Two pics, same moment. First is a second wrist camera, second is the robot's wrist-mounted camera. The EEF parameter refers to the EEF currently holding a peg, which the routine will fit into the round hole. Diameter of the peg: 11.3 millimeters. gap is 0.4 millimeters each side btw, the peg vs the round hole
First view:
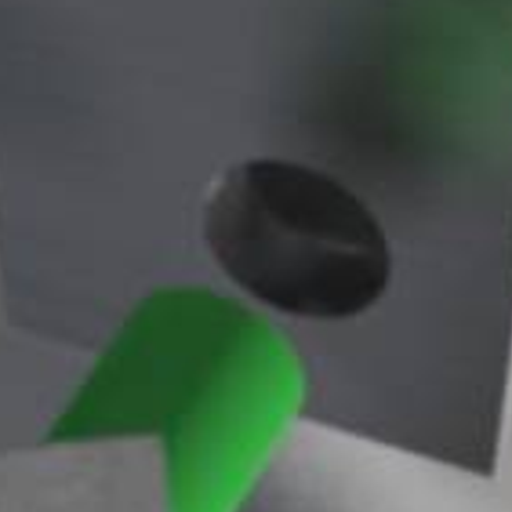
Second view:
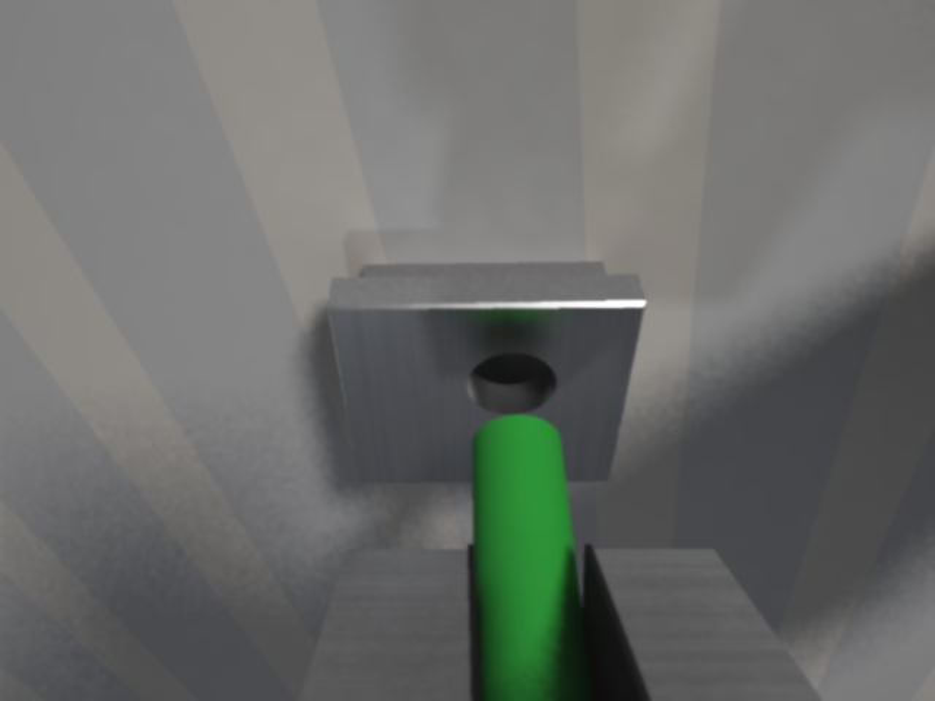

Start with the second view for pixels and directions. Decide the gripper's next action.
It's lined up and straight, so slide it straight in.
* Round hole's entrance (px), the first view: (293, 242)
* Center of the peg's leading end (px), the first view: (214, 360)
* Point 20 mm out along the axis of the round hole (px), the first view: (137, 482)
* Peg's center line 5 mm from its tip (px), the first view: (174, 421)
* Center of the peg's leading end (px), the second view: (516, 444)
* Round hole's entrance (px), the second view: (511, 385)
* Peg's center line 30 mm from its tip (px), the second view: (532, 685)
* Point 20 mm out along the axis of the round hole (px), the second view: (520, 509)
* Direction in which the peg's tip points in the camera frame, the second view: [0.00, -0.69, 0.72]
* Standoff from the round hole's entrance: 10.2 mm
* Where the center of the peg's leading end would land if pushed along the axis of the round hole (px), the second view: (512, 386)
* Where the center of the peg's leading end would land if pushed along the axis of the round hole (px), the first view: (291, 242)
